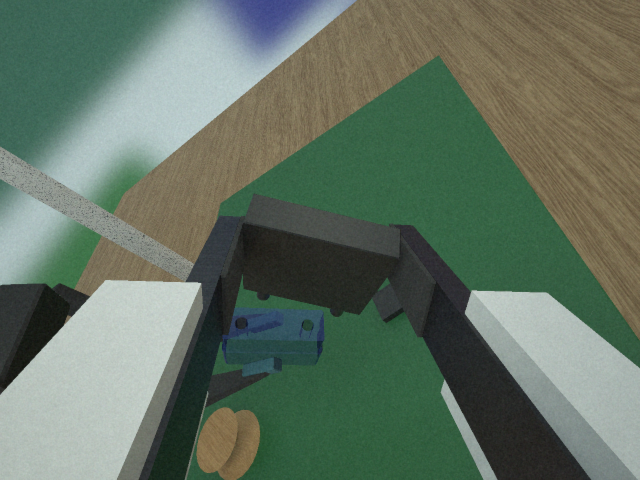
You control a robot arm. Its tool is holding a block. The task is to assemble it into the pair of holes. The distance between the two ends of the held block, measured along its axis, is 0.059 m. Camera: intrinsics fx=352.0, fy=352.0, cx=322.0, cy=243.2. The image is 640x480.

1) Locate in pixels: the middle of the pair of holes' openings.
[275, 323]

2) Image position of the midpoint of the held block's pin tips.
[300, 303]

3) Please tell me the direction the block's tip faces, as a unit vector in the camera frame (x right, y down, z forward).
[-0.18, 0.54, 0.82]

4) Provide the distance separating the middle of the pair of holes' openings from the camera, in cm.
18.0 cm

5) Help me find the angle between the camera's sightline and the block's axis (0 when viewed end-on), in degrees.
24°

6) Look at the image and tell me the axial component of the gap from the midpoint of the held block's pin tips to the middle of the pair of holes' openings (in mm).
26.4 mm

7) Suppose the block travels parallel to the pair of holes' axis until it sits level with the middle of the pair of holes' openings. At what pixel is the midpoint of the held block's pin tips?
[294, 326]

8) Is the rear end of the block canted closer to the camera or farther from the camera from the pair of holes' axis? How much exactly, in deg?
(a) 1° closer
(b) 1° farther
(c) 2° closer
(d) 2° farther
c

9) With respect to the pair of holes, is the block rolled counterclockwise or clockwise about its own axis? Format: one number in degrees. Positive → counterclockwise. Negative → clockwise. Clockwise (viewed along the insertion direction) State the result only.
-10

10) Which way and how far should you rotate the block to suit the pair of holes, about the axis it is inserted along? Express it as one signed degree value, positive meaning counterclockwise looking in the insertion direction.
+10°

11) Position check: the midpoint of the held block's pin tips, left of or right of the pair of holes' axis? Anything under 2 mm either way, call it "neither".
Right

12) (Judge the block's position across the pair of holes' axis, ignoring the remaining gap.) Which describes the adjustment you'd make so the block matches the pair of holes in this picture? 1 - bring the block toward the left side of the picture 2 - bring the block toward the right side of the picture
1

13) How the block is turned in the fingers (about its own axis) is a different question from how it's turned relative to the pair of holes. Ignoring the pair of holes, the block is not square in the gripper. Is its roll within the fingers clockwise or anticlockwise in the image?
Clockwise

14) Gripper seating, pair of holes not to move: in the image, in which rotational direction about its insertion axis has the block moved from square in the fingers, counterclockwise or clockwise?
Clockwise

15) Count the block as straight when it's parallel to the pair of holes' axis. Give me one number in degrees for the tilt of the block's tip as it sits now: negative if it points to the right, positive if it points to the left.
+2°

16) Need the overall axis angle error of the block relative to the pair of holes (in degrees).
3°
